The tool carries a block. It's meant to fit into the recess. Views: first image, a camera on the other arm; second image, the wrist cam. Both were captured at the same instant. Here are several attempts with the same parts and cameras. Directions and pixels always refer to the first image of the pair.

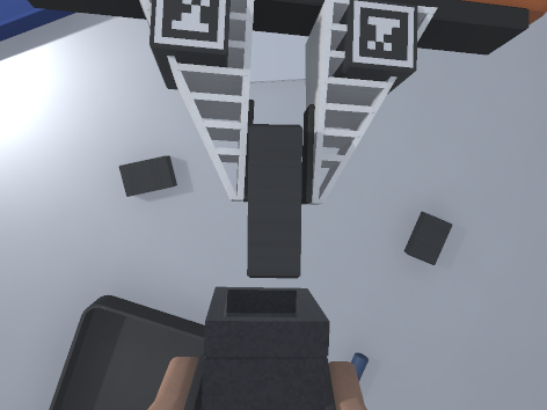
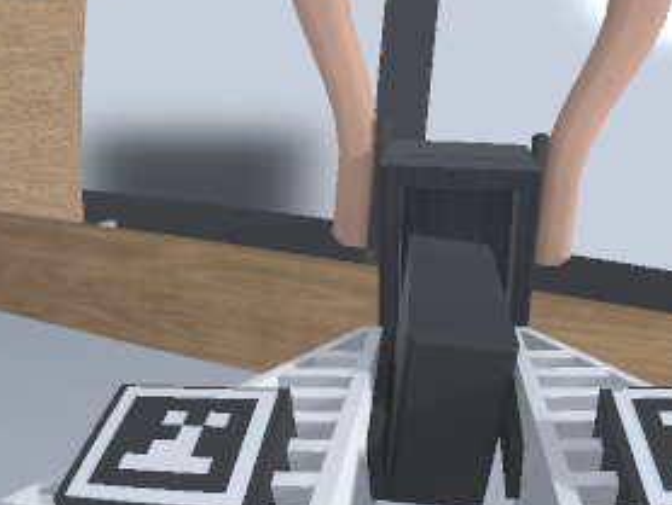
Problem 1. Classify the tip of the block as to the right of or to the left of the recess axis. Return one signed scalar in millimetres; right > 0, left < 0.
2.6
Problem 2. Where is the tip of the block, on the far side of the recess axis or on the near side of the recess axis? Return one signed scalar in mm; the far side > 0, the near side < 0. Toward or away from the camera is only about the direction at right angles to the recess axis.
2.6
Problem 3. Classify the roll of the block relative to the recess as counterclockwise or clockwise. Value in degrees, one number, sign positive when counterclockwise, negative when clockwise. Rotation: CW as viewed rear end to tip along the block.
-7
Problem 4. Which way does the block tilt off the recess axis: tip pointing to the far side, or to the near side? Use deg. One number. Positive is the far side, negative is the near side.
1
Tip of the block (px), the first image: (276, 270)
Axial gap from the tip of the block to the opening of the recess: 7.7 mm

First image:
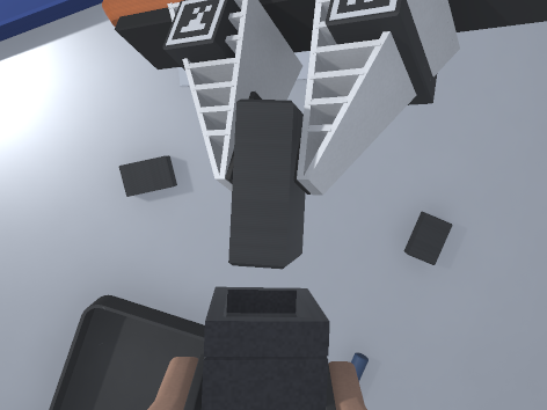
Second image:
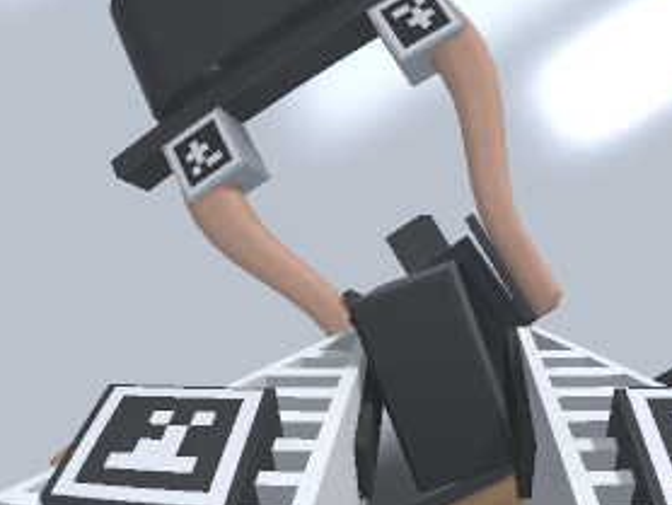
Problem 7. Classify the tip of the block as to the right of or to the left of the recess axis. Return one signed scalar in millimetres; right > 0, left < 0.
0.5
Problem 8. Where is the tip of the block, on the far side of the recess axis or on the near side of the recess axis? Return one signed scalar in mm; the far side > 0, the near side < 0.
-7.3
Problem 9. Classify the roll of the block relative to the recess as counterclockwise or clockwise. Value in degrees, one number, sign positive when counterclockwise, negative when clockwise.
-15
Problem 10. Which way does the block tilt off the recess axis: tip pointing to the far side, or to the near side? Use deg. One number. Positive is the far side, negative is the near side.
0
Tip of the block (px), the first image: (268, 260)
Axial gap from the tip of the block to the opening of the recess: 11.5 mm
